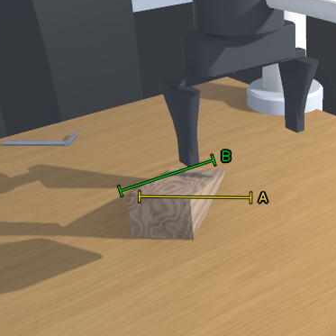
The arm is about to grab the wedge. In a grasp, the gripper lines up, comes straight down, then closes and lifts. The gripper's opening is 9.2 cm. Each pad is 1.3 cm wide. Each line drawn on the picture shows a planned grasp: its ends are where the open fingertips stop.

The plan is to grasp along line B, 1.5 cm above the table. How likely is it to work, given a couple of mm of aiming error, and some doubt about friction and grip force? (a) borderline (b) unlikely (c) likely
b
